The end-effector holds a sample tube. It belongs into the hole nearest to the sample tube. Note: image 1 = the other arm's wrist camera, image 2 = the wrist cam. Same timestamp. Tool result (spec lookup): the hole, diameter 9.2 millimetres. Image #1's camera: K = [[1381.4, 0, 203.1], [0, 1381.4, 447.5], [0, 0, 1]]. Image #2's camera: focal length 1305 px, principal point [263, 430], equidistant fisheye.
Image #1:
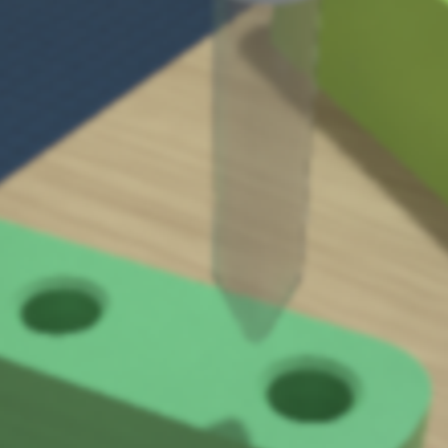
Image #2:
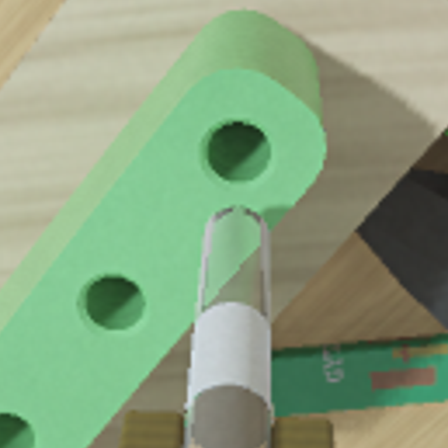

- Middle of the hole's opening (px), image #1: [310, 388]
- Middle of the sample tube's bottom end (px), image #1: [255, 336]
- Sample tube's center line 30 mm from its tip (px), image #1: [265, 55]
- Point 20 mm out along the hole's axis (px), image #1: [324, 223]
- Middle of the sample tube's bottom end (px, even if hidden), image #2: [237, 214]
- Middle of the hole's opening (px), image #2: [238, 154]
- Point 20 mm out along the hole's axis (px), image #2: [234, 205]
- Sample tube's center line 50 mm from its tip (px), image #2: [229, 396]
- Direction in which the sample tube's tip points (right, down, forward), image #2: [0.00, -0.53, 0.85]
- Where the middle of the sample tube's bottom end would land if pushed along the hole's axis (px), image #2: [239, 195]
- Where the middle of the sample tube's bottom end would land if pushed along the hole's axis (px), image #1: [252, 395]

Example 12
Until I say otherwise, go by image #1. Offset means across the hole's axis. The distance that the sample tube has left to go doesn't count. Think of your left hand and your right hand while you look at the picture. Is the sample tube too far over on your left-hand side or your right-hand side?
It's too far over on the left-hand side.

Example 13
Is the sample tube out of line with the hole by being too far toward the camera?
Yes

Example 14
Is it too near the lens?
Yes

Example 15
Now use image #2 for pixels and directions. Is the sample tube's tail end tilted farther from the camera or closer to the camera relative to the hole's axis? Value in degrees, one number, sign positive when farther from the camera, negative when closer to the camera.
1

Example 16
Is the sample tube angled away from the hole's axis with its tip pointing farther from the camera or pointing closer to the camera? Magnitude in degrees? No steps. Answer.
Closer, 1°
